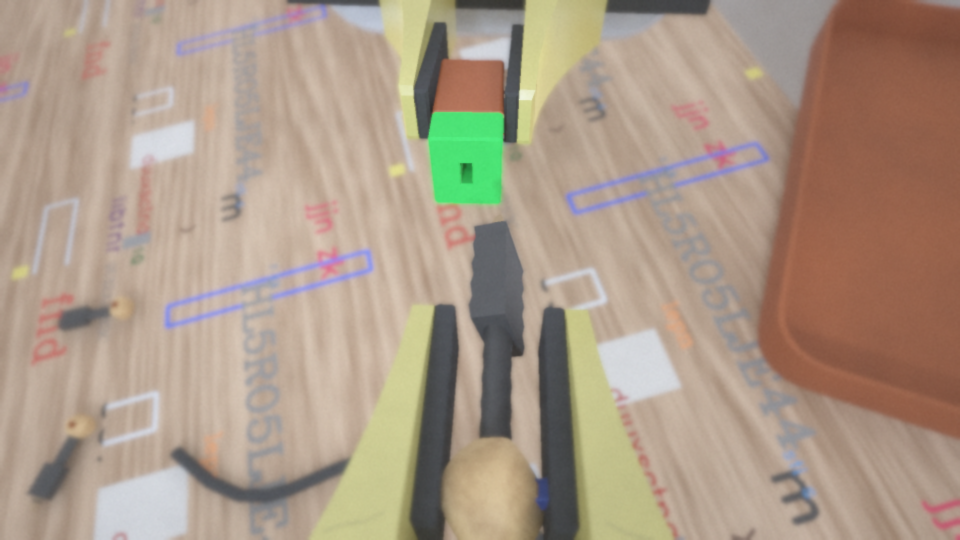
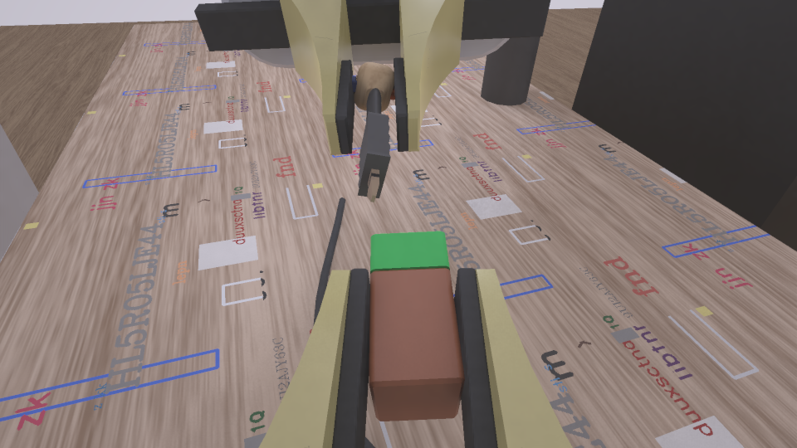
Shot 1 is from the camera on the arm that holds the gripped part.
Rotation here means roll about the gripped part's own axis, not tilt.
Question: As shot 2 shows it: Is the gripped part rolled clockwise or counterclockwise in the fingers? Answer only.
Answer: clockwise

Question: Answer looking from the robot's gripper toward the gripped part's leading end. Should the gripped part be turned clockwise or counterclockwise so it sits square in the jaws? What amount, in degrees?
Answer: clockwise, 15°

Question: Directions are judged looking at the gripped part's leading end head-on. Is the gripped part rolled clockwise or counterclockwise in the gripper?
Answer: clockwise

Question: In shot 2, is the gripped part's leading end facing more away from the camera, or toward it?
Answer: toward
